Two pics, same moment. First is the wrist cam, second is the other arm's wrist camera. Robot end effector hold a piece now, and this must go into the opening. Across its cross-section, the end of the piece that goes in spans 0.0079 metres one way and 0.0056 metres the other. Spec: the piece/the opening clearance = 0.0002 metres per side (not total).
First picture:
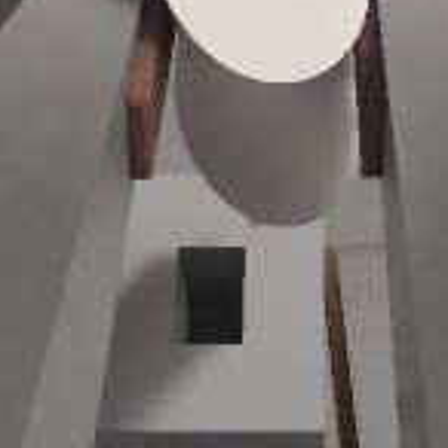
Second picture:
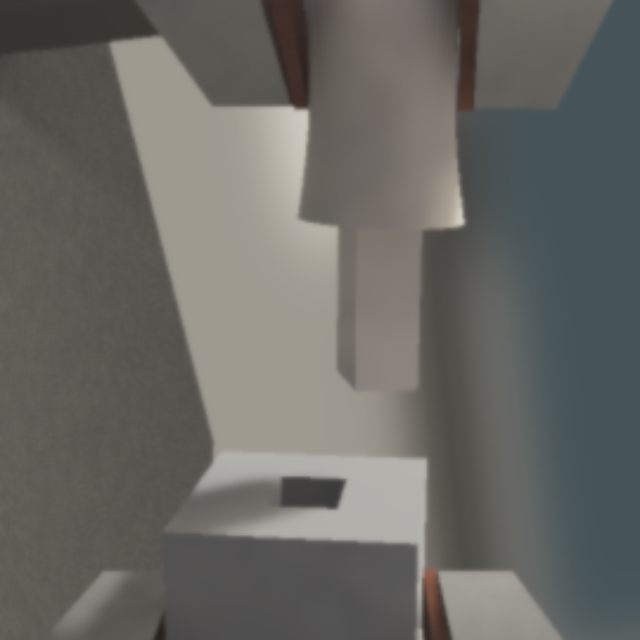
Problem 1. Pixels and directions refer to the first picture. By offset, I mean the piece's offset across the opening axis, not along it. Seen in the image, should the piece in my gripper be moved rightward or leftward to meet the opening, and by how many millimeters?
Leftward, 6 mm
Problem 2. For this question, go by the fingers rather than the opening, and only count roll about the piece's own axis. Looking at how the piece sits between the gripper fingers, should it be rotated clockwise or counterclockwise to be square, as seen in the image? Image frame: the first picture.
Clockwise
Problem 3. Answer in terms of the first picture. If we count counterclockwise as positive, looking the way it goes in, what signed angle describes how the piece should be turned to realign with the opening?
-17°
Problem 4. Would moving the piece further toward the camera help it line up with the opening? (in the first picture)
Yes
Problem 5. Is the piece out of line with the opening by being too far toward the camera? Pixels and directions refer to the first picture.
No
